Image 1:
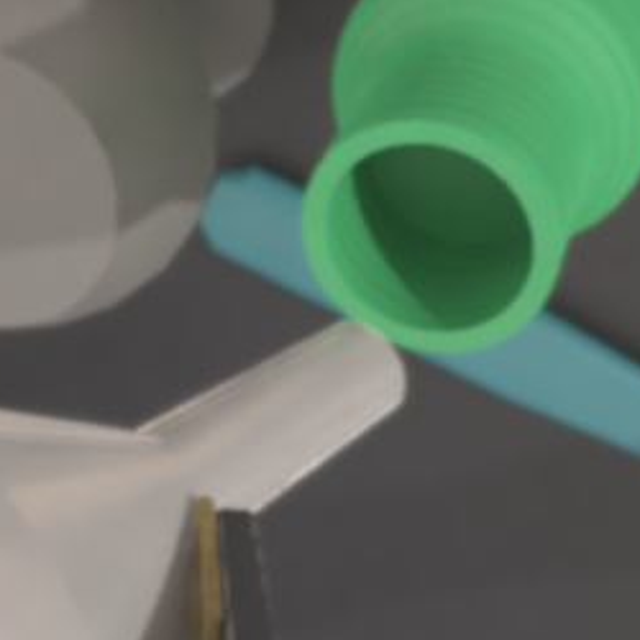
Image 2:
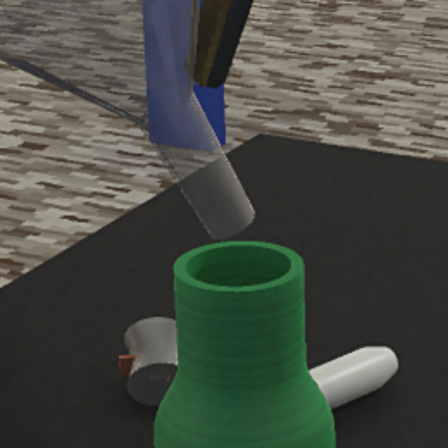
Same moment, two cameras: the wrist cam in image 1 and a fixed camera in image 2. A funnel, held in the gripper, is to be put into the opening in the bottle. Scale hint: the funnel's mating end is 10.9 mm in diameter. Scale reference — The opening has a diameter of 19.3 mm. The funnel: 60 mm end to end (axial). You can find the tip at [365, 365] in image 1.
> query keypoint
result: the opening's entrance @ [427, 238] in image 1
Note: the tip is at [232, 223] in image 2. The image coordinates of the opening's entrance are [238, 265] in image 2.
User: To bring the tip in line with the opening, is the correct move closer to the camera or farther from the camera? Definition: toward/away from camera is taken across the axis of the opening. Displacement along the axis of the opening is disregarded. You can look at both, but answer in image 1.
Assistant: Closer

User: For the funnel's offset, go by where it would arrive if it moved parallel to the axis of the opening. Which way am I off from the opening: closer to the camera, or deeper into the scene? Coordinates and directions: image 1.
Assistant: Deeper into the scene.
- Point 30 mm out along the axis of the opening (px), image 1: [349, 409]
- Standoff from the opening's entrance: 11.4 mm
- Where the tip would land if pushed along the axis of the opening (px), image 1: [394, 304]

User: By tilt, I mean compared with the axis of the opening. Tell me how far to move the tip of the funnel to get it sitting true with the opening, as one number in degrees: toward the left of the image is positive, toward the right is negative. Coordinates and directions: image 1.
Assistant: 24°

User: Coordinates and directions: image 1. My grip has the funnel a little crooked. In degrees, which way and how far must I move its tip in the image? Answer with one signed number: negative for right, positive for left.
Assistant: 24°
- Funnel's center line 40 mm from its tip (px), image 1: [33, 574]
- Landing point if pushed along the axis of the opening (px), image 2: [234, 282]

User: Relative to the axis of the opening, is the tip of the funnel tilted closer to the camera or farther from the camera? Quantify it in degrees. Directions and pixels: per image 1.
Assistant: Closer, 11 deg

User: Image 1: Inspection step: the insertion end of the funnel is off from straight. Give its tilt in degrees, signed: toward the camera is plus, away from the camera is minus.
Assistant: 11°
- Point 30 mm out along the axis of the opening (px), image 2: [233, 108]

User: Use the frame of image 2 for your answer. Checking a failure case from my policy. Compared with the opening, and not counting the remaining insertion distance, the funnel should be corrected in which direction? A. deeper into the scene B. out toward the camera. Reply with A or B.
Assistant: A

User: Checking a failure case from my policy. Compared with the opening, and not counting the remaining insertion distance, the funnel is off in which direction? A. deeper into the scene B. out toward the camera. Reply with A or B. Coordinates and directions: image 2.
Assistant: B
